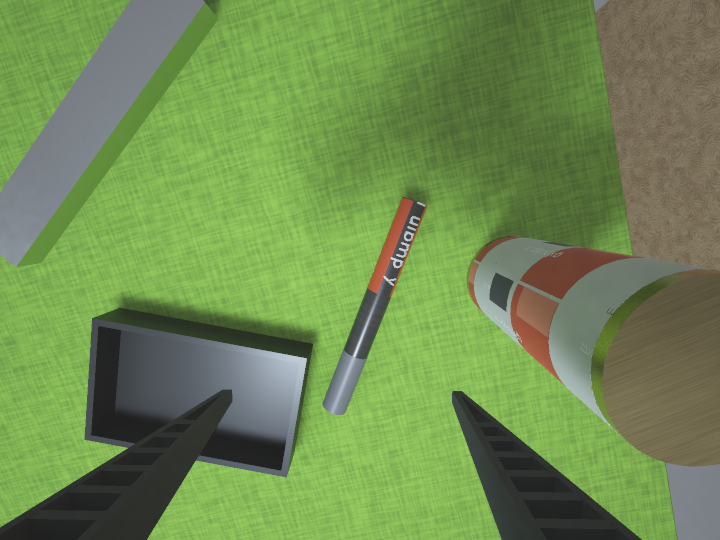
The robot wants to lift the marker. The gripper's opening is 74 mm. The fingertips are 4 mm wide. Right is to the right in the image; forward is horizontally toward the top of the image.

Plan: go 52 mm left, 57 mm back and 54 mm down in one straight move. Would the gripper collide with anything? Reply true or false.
false
